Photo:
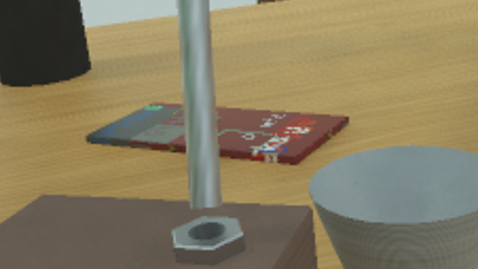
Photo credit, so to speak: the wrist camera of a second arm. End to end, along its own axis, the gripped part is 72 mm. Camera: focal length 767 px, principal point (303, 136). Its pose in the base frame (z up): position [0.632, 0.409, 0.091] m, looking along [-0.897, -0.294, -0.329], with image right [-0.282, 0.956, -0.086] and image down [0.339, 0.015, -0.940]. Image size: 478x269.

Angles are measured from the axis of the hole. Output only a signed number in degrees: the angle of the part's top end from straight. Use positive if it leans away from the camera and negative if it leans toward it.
19.2
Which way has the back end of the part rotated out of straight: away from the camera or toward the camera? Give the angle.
Away from the camera, 19.2°
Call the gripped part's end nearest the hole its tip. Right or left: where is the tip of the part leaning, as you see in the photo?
left
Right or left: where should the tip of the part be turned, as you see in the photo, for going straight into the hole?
right
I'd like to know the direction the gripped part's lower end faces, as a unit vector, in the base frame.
[0.33, 0.08, -0.94]
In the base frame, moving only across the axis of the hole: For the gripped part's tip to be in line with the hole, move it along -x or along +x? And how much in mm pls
4.3 mm +x
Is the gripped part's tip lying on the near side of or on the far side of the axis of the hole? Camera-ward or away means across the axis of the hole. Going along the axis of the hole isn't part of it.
Far side
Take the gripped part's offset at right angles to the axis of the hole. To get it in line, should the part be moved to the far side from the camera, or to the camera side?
To the camera side, 4.6 mm.
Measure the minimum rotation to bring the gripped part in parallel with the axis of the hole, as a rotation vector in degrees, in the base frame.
[-5, 19, 0]
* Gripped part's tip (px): (206, 206)
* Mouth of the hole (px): (206, 231)
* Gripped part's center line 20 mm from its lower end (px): (199, 105)
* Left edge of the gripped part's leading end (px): (189, 207)
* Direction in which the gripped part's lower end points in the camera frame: [0.07, 1.00, -0.01]
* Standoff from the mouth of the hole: 3.1 mm
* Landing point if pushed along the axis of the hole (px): (208, 220)
